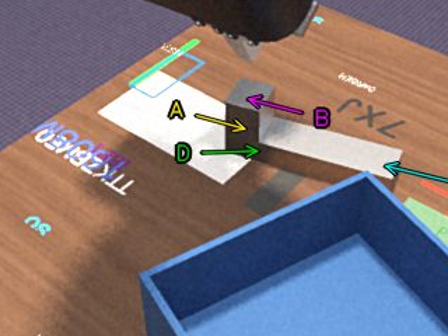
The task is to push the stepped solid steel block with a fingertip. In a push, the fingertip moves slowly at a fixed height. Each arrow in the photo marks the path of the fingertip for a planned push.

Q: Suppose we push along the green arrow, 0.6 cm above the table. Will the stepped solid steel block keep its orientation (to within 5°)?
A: No.
